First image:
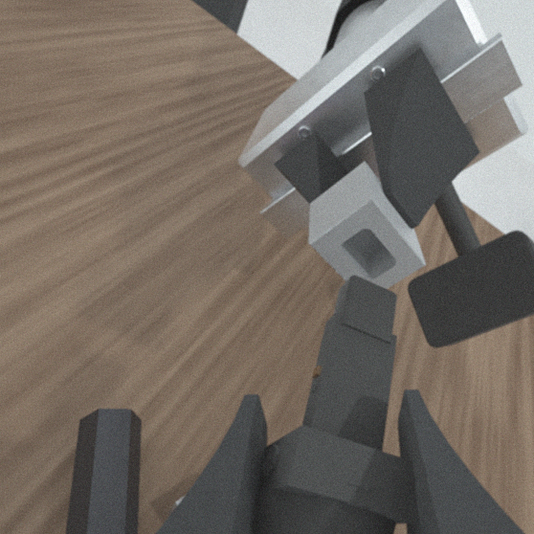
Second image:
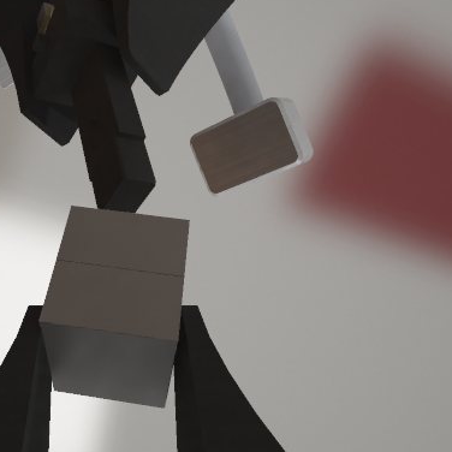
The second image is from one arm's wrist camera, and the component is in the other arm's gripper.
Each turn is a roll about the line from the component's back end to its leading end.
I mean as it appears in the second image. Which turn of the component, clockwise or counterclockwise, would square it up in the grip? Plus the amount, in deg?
25° clockwise
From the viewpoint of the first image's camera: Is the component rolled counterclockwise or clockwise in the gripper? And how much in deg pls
25° clockwise
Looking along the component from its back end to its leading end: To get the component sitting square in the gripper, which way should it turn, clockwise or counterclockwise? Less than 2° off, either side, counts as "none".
Counterclockwise
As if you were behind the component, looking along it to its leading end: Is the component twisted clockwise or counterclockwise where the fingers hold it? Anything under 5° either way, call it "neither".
Clockwise
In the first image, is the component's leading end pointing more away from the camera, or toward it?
Away
